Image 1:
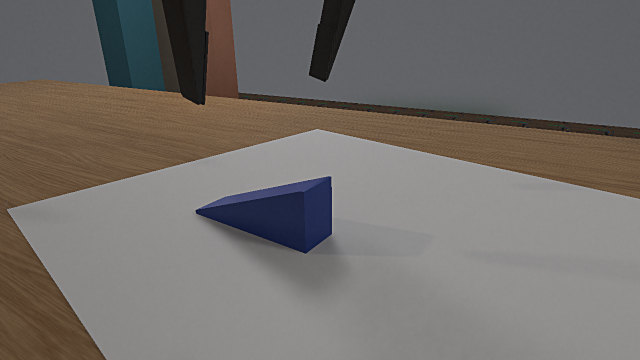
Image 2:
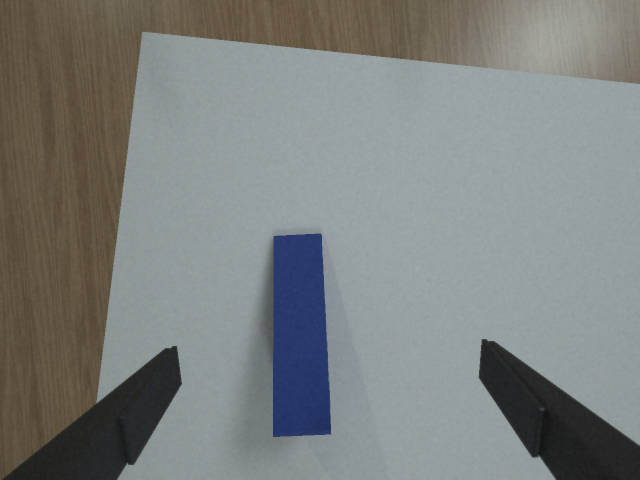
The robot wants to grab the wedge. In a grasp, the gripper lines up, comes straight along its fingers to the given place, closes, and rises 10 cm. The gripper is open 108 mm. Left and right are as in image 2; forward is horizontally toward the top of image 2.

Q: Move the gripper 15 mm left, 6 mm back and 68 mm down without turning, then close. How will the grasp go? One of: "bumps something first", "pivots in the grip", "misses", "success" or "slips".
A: success
